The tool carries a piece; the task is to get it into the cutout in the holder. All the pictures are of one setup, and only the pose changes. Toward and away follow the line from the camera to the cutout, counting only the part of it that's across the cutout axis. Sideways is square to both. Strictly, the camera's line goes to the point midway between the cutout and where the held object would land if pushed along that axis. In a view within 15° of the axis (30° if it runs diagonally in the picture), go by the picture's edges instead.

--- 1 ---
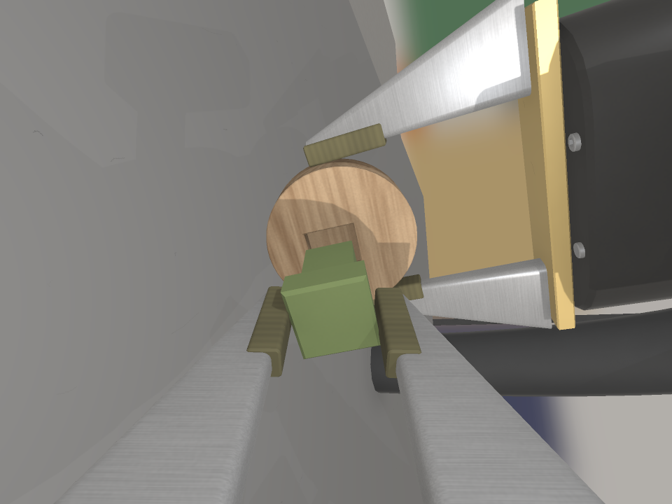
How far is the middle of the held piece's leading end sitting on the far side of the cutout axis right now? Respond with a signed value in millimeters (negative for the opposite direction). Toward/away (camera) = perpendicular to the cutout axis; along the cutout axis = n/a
+0.8
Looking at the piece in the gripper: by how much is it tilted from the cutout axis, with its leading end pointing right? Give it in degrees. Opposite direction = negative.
0
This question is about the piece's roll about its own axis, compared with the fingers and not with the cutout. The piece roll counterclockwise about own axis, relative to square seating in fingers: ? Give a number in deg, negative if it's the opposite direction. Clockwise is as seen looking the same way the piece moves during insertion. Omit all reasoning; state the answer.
+14
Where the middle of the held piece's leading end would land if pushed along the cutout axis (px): (334, 253)
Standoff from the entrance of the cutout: 10.2 mm

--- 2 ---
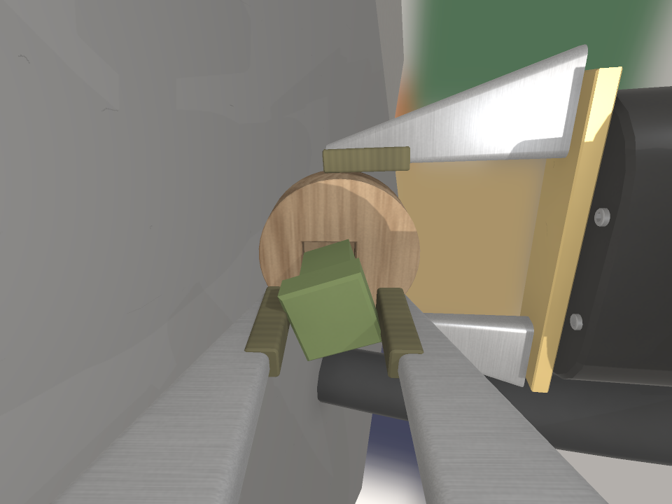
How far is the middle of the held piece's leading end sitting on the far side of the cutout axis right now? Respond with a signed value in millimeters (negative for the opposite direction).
-0.5
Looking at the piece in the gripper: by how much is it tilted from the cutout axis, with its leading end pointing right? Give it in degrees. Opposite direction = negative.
0
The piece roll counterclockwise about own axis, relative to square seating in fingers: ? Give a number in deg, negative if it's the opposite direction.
+19
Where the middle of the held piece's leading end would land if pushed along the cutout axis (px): (333, 265)
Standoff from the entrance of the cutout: 0.2 mm

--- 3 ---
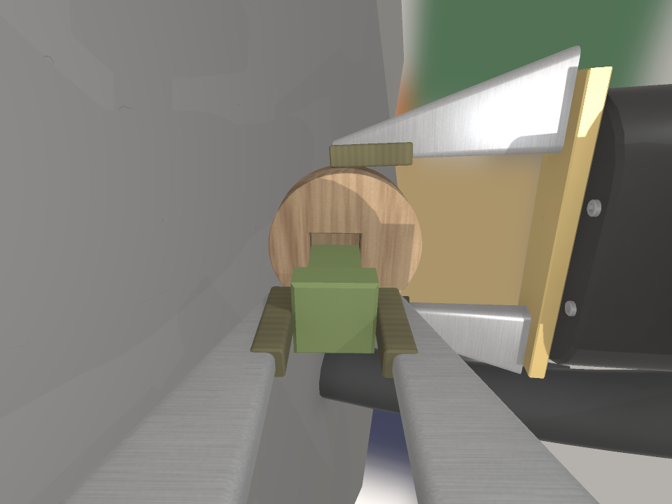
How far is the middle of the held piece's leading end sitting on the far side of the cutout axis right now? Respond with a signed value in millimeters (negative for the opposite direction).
0.0
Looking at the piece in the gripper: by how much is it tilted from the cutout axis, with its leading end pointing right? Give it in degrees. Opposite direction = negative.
0
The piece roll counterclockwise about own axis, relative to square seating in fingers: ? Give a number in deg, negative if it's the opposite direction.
0
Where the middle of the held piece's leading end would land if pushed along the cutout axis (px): (335, 257)
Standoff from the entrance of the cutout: 6.9 mm

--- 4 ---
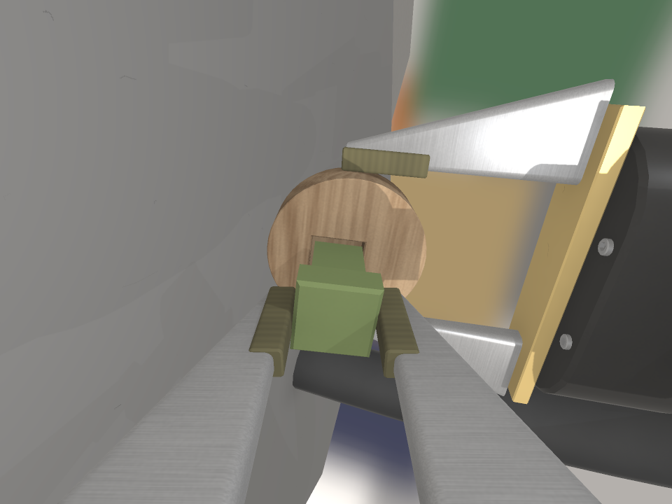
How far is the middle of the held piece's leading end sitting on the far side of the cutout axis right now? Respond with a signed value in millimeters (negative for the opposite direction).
-0.6
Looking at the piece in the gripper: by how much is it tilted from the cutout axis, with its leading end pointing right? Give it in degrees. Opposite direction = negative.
0
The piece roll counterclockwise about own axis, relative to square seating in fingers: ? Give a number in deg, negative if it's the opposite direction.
-7
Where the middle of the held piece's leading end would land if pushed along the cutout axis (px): (335, 261)
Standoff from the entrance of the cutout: 2.0 mm

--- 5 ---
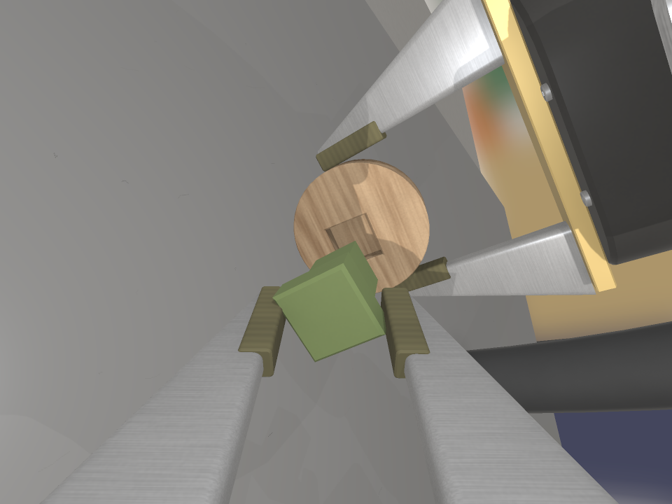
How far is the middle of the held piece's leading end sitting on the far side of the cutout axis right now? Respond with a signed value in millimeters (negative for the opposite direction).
+1.5
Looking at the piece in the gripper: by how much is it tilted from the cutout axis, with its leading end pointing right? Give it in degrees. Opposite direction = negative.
0
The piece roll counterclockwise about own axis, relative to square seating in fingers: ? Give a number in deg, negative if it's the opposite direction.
+31
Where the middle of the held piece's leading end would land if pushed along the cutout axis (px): (356, 246)
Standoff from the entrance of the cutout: 25.1 mm

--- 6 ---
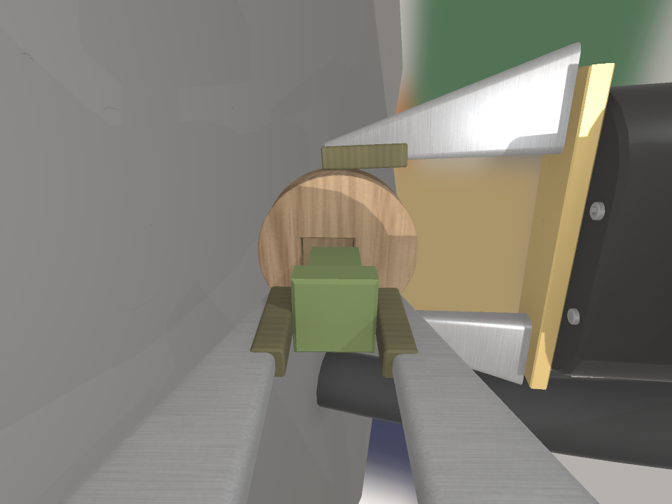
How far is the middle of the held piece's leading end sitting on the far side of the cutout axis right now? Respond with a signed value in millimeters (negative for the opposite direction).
+1.3
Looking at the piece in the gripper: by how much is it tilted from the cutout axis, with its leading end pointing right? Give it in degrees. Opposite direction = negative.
0
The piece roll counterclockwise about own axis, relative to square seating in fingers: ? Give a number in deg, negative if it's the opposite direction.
0
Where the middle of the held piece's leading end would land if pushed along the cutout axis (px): (334, 266)
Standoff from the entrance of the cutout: 1.3 mm
